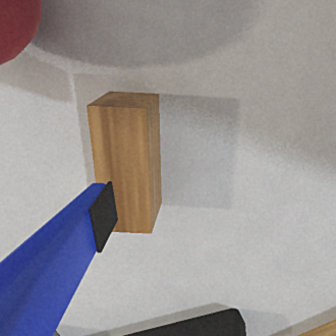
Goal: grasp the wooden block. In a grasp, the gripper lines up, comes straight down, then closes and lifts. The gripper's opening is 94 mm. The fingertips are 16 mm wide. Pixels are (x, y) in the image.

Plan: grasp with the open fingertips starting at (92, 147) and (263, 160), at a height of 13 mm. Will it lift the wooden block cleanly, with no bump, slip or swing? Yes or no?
Yes
